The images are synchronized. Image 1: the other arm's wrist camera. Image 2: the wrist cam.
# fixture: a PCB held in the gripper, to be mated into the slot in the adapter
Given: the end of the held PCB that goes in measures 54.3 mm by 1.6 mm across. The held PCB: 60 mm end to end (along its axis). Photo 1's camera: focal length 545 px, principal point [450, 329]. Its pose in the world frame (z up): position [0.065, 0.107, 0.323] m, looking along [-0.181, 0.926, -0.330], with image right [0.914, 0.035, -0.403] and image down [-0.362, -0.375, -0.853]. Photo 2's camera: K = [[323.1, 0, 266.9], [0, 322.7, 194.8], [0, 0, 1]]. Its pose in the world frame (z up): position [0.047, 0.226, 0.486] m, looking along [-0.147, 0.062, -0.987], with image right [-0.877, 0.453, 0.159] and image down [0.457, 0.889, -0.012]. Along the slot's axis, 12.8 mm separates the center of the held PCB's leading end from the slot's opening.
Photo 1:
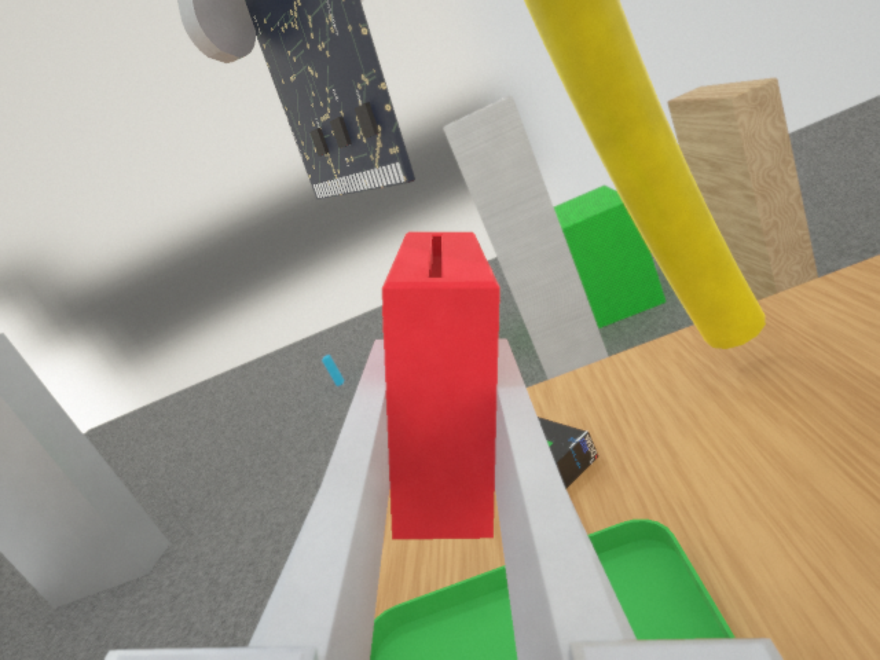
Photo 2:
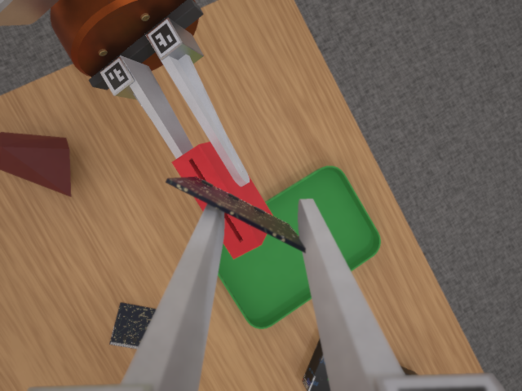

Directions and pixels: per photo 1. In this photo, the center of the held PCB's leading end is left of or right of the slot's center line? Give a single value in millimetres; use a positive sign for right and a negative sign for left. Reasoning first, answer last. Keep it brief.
Leading end at [357, 191], slot at [436, 251]
Gap along the axis ≈ 12.8 mm
Pushed straight in, it lands at [360, 247]
Its miss has a component of 75.7 px left
Scale that way ≈ 4.34 px/mm
Offset = 75.7 / 4.34 = 17.4 mm
Answer: -17.4

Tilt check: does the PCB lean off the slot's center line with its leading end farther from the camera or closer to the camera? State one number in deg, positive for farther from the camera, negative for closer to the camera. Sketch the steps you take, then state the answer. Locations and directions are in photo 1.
If it were straight, the PCB would be seen about 87° from end-on
It's seen about 87° from end-on
Its rear end leans 87 - 87 = 0°
Answer: 0

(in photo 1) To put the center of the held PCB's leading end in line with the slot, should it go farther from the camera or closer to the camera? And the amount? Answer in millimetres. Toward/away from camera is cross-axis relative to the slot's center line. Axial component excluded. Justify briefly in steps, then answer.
Photo 1: leading end at [357, 191], slot at [436, 251]
Photo 2: leading end at [242, 201], slot at [216, 201]
Let g be the gap along the axis, d the offset away from photo 1's camera, and s the offset to the right in photo 1
s ≈ -17.4 mm
In photo 1 it looks 13.7 mm out along the axis: 0.99 g + 0.16 d + 0.01 s = 13.7
In photo 2 it looks 8.8 mm across the axis (down is positive): 1.0 d - 0.06 s = 8.8
Solving: g = 12.8 mm, d = 7.8 mm
Answer: 7.8 mm closer

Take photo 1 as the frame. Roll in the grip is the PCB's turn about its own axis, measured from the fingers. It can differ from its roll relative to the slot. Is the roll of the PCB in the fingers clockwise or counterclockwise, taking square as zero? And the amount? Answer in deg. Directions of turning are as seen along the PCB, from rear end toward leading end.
28 degrees clockwise

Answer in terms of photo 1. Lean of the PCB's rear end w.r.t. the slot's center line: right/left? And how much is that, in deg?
16 degrees left

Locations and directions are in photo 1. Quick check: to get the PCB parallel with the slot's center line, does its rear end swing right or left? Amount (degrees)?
16 degrees right

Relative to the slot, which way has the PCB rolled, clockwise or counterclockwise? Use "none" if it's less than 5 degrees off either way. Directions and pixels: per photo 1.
Counterclockwise

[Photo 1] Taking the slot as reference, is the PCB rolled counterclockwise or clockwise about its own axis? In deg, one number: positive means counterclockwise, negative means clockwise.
32
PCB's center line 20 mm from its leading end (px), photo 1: [326, 101]
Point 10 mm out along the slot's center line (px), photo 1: [435, 206]
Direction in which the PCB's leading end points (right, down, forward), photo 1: [0.28, 0.90, 0.33]
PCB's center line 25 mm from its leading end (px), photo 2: [241, 206]
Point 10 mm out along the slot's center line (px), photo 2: [210, 205]
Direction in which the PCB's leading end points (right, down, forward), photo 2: [-0.06, -0.07, 1.00]
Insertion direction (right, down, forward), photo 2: [0.17, -0.24, 0.96]
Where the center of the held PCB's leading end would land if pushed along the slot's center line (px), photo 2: [247, 195]
